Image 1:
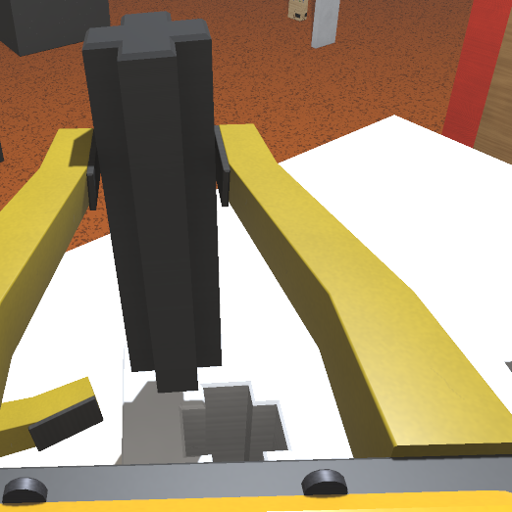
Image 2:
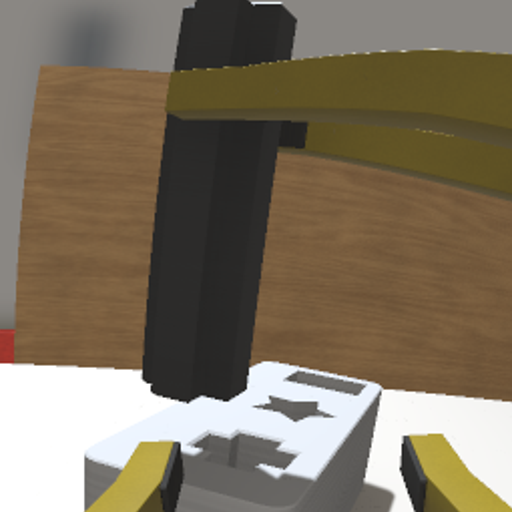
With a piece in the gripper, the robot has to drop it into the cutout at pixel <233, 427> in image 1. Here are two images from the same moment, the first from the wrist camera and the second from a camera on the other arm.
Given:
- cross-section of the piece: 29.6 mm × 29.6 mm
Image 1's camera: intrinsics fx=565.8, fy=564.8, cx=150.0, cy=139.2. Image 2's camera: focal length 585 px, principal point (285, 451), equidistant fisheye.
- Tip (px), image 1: (175, 355)
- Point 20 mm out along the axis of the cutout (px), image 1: (234, 389)
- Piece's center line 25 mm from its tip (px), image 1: (170, 302)
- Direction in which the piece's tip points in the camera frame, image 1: [0.08, 0.86, 0.50]
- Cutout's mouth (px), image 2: (244, 448)
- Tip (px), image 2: (193, 387)
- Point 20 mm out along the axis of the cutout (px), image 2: (251, 391)
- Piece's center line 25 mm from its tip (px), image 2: (201, 306)
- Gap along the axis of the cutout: 23 mm
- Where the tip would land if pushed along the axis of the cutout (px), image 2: (187, 456)
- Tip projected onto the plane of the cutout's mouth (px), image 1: (177, 397)

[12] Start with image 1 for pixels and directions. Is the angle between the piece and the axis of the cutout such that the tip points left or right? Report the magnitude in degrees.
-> 2° right

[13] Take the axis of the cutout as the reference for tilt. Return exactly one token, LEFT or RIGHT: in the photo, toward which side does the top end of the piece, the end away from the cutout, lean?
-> LEFT

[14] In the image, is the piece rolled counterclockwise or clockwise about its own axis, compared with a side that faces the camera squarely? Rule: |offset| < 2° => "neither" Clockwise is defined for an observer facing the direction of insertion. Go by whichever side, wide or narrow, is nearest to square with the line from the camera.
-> neither

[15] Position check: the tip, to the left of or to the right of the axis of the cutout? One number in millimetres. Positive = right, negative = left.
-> -19

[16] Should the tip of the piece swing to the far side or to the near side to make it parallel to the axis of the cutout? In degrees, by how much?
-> 1° to the near side

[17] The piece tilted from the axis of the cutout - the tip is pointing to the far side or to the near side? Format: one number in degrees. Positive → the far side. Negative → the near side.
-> 1

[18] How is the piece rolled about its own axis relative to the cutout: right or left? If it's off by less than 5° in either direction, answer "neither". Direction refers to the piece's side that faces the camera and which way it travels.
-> neither

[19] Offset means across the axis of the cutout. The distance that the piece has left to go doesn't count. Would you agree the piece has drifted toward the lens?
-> No
